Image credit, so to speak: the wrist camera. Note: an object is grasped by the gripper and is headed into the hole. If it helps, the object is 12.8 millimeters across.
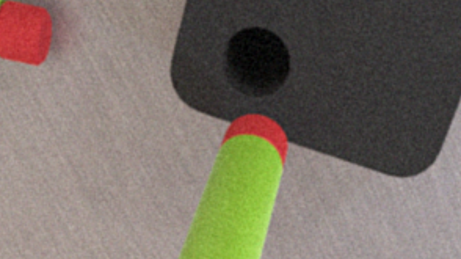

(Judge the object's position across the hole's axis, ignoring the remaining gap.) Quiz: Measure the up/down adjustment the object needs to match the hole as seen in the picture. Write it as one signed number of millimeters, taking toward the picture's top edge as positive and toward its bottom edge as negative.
+14.0 mm

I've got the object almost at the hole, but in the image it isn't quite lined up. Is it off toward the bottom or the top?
bottom

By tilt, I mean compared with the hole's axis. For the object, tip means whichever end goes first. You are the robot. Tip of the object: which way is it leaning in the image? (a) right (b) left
a

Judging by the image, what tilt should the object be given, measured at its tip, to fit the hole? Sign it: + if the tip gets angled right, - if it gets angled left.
-4°

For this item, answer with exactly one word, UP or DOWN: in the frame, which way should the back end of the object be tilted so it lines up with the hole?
UP

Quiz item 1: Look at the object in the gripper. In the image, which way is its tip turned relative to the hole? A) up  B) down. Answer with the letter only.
A

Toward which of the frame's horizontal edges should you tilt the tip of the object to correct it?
Toward the bottom edge
